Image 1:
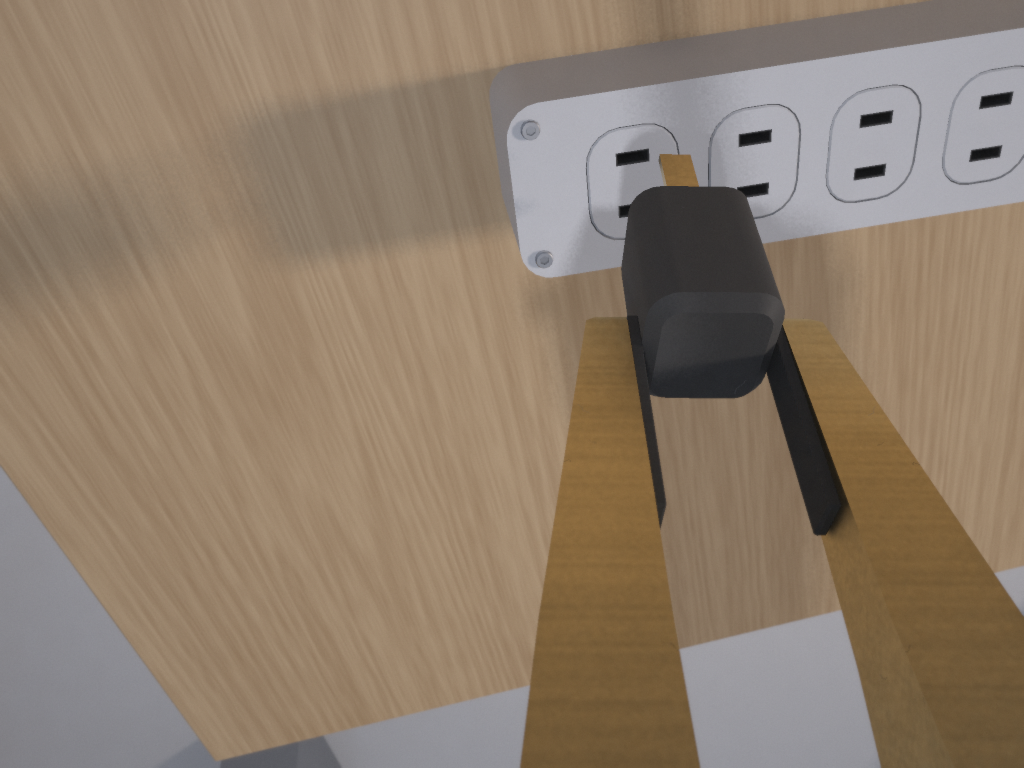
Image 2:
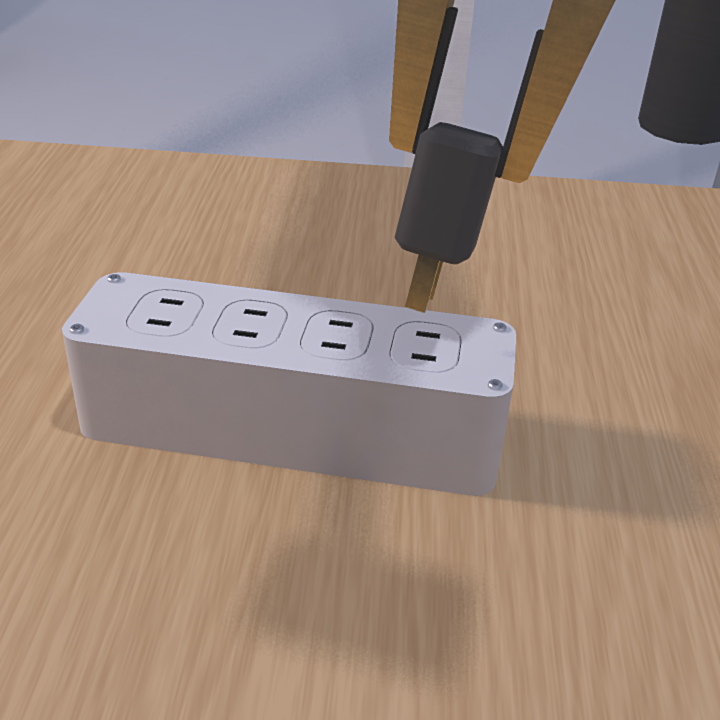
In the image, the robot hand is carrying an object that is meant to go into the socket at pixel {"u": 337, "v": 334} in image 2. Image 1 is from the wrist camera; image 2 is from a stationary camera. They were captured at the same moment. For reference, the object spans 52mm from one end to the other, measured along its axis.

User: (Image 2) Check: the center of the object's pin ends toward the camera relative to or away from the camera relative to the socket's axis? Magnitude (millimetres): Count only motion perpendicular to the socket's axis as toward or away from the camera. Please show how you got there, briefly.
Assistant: Image 2: tip at (419, 303), socket at (337, 334)
Image 1: tip at (669, 183), socket at (753, 164)
Let g be the gap along the axis, d the offset away from image 2's camera, and s the offset to the right in image 2
s ≈ 24.9 mm
In image 2 it looks 10.1 mm out along the axis: 0.82 g + 0.57 d - 0.03 s = 10.1
In image 1 it looks 13.4 mm across the axis (down is positive): 0.63 d + 0.77 s = 13.4
Solving: g = 19.6 mm, d = -9.2 mm
So: 9.2 mm toward

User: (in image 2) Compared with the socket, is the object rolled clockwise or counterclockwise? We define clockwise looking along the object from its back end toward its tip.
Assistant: clockwise

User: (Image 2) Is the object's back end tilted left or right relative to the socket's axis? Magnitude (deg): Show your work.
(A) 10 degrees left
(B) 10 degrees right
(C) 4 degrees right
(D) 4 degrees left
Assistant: Tip at (419, 303)
50 mm back along its center line: (463, 141)
If it were straight, that would be at (433, 148)
The difference has a component of 31.2 px right
At about 3.63 px/mm, that's 31.2 / 3.63 = 8.6 mm
Its back end leans asin(8.6 / 50) = 10° that way, so its tip points left
So: B

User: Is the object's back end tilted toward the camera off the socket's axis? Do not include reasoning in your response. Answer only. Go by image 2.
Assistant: no
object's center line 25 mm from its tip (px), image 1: (686, 256)
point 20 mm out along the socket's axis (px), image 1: (787, 193)
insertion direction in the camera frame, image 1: [-0.12, -0.53, 0.84]
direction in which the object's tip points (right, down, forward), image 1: [0.00, -0.73, 0.69]
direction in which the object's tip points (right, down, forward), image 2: [-0.22, 0.89, 0.41]
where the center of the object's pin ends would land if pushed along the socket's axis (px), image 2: (414, 356)
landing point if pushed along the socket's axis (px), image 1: (645, 155)
